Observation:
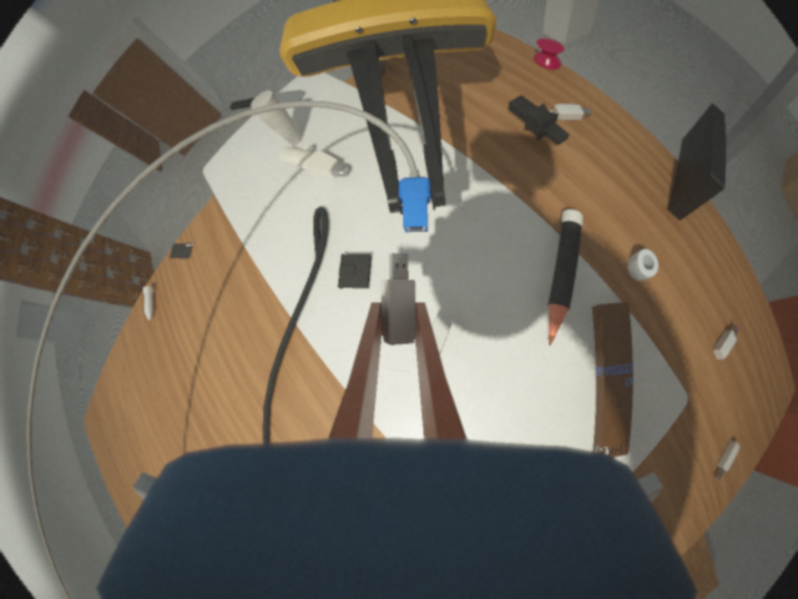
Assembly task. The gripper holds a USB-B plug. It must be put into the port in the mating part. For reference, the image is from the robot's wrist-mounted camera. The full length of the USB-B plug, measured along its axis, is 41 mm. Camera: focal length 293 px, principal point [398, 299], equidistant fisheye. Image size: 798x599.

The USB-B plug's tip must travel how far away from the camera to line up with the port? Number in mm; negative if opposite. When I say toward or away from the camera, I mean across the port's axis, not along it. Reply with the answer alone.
-5.4
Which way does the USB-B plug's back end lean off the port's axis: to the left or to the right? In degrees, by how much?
0°
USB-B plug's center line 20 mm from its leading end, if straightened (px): [397, 297]
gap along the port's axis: 10.4 mm
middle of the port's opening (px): [416, 229]
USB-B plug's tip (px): [397, 254]
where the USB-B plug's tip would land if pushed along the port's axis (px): [397, 232]
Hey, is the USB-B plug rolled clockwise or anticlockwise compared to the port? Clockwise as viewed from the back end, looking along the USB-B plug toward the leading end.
clockwise
